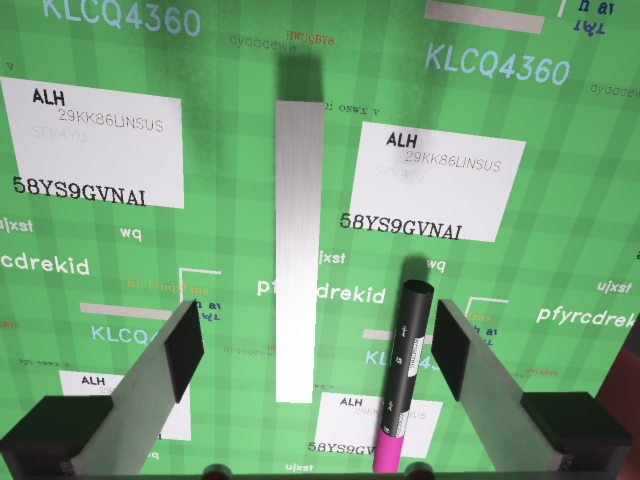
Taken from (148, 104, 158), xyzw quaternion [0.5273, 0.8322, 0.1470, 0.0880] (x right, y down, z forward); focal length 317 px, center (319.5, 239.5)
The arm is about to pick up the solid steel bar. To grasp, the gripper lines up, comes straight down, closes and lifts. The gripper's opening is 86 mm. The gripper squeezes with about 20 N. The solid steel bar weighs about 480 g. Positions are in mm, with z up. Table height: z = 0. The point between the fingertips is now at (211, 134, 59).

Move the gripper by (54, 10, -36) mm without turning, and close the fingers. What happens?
The fingers miss it, and close on air.

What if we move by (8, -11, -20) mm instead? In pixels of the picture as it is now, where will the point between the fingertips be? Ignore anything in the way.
(287, 305)

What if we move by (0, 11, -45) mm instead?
(338, 281)
